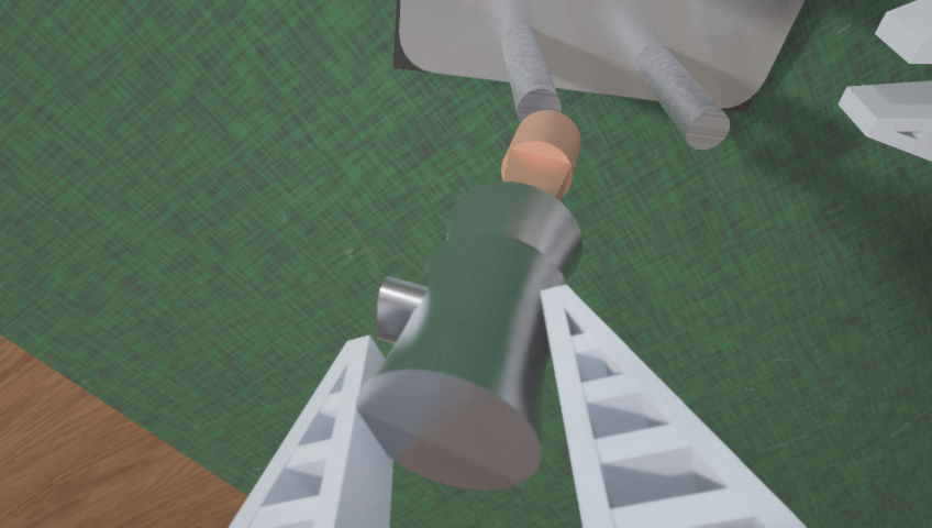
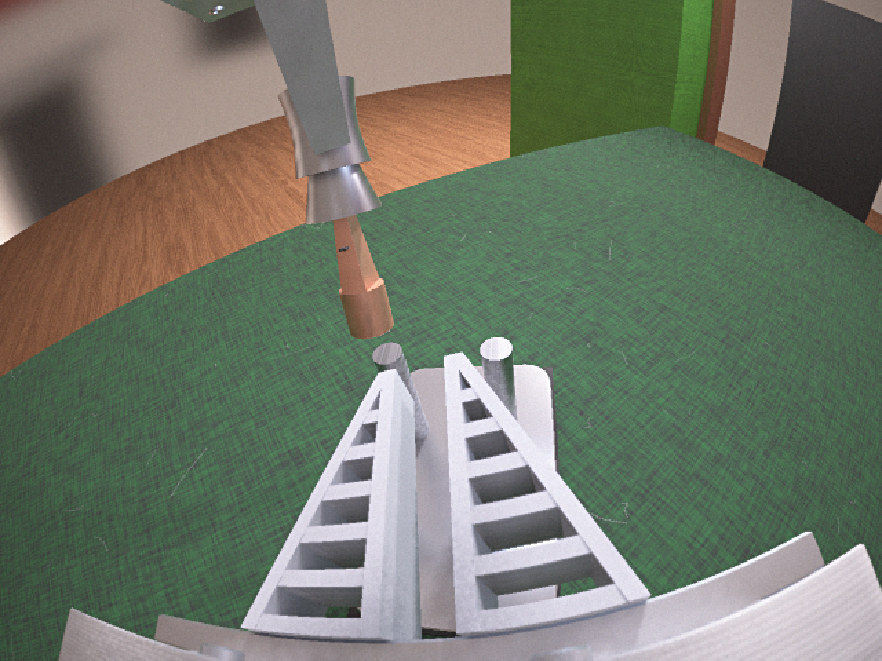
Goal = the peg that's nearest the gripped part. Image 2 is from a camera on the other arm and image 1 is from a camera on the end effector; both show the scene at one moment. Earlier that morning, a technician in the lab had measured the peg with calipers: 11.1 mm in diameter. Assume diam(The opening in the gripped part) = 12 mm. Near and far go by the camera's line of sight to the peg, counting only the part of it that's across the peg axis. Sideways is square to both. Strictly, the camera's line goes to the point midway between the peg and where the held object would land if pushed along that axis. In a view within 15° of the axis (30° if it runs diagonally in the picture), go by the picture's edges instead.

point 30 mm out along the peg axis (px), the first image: (557, 172)
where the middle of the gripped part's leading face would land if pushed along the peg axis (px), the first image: (540, 116)
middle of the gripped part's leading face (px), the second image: (372, 329)
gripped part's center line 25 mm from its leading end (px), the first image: (528, 196)
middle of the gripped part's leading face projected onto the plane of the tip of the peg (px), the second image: (382, 354)
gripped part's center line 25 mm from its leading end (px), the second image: (354, 259)
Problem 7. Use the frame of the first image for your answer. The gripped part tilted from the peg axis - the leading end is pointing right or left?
right
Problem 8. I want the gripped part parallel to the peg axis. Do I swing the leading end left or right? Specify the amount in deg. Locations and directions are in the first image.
16° left
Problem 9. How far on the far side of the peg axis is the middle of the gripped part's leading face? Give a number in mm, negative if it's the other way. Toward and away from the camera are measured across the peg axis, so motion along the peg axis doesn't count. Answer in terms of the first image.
1.8
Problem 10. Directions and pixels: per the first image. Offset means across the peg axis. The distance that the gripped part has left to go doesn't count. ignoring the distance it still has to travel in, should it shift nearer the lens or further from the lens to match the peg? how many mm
nearer the lens, 1.8 mm
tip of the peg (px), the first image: (539, 110)
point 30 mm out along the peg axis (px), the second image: (362, 287)
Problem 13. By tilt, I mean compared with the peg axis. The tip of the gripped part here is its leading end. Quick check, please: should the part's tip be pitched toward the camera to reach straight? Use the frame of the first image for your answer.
Yes
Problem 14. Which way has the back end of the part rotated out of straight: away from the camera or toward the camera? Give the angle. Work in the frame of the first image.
Toward the camera, 6°
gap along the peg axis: 12.8 mm
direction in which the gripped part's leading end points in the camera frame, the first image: [0.27, -0.62, 0.74]
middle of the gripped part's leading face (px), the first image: (547, 140)
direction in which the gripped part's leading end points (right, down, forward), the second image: [0.18, 0.90, 0.40]
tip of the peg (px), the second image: (387, 353)
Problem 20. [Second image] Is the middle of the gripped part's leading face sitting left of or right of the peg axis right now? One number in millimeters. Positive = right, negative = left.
-1.8
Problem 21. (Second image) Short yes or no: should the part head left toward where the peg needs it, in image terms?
No
